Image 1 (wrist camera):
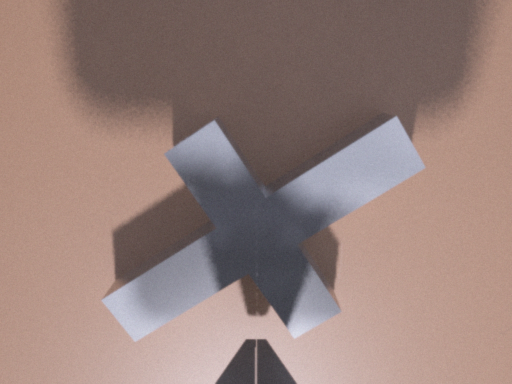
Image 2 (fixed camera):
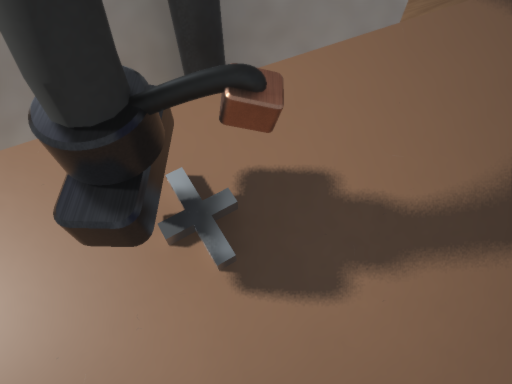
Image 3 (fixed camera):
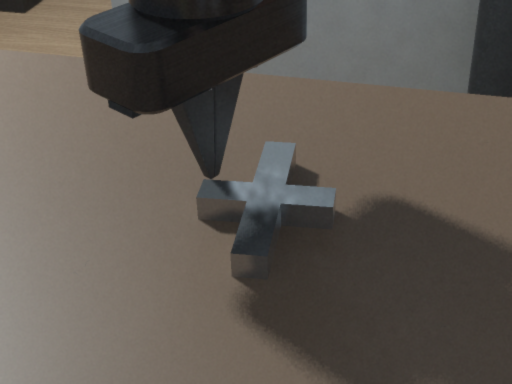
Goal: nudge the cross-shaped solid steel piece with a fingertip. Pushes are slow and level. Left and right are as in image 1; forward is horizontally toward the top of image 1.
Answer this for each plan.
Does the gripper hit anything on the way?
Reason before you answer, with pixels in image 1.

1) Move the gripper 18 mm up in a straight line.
Path of the gripper's tip: (256, 344) to (255, 377)
Height above the table: 7 mm to 25 mm
Nothing is in the way.
Answer: No
